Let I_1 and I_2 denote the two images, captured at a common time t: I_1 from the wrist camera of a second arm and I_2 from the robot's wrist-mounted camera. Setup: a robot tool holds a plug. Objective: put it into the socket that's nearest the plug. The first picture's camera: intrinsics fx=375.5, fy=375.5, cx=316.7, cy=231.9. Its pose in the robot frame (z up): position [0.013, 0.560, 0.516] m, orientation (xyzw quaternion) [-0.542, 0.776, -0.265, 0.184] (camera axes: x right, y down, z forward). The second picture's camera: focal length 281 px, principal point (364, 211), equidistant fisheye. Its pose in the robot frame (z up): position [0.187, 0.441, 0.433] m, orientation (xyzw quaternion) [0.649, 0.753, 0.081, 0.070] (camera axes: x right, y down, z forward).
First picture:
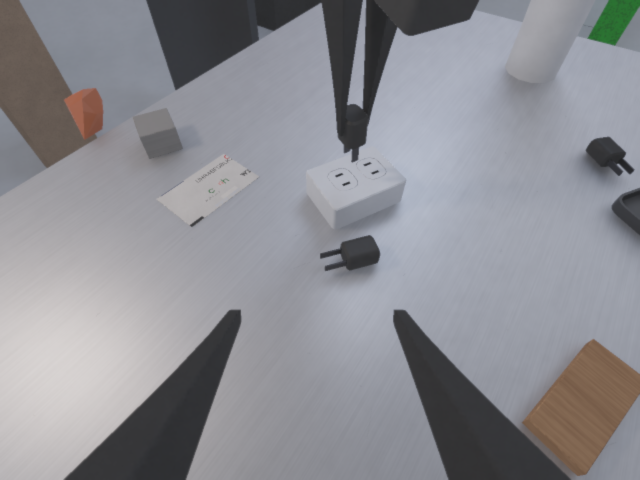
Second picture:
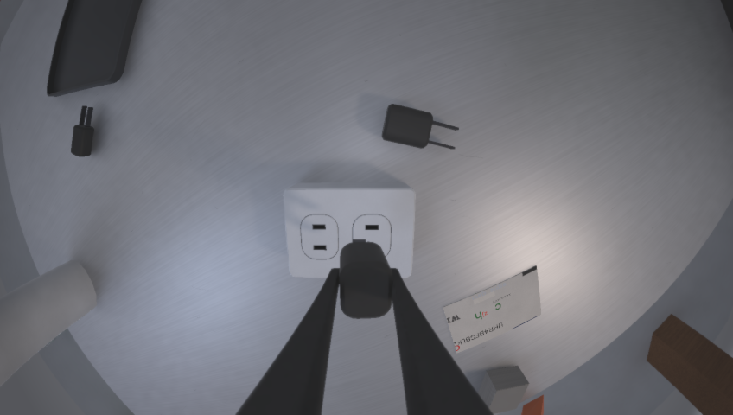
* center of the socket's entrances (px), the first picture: (342, 179)
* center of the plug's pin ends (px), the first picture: (350, 156)
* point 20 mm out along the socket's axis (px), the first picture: (344, 162)
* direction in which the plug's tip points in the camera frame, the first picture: [0.04, 0.55, 0.84]
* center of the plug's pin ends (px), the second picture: (359, 252)
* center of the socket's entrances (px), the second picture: (371, 237)
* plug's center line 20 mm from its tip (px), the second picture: (361, 266)
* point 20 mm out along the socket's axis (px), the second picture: (372, 249)
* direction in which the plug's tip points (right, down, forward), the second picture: [-0.07, -0.17, 0.98]
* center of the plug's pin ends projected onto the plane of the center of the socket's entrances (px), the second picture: (359, 238)
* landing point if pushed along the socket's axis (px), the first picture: (348, 176)

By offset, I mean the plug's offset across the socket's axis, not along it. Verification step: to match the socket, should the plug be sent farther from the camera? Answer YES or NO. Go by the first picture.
NO

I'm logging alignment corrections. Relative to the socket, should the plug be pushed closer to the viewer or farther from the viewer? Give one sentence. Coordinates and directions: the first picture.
It should be pushed closer to the viewer.

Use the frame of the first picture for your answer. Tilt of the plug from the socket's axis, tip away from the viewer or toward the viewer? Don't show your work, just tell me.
away

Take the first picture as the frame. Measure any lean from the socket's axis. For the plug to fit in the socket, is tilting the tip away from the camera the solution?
No

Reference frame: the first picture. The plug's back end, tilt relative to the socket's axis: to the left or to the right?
left

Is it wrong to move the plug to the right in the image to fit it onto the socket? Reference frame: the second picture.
No

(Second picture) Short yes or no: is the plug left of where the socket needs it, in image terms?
Yes
